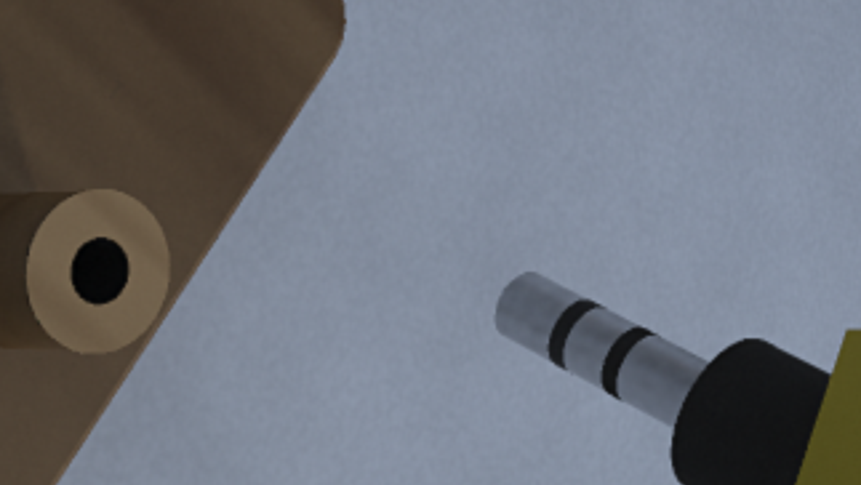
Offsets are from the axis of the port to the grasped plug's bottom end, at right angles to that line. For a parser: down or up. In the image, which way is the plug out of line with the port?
down
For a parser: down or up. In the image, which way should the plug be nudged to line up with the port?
up
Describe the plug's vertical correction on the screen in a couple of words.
Move it up
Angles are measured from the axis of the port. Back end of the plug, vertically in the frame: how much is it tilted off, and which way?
21°, down
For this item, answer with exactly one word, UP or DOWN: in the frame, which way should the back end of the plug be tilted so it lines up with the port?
UP
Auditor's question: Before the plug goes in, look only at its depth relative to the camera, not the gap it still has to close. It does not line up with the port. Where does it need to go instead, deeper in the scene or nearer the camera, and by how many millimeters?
Nearer the camera, 2.4 mm
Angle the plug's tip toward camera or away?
away
